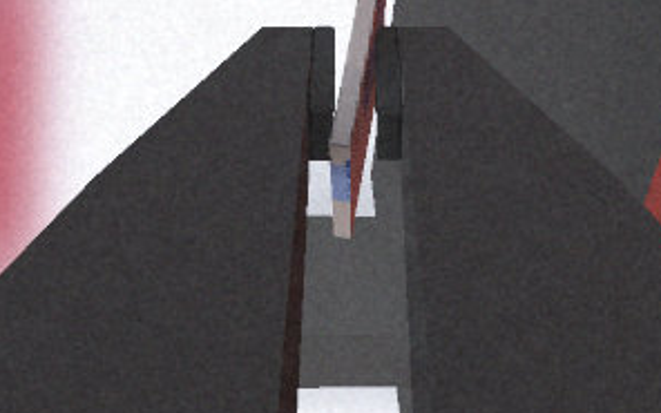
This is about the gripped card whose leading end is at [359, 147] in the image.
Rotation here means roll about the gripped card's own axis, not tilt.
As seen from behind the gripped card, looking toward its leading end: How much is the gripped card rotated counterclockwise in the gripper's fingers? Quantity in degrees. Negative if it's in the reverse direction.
-10

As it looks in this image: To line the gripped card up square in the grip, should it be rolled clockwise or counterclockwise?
Counterclockwise

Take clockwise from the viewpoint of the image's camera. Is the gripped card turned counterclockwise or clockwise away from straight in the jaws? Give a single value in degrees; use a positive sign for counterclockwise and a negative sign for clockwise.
-10
